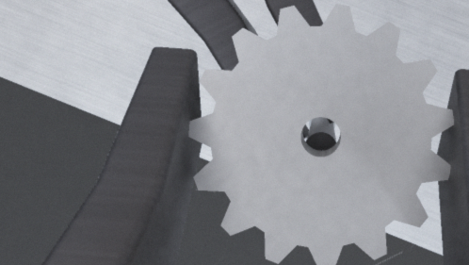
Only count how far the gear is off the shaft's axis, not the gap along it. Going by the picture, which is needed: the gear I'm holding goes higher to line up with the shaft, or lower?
lower
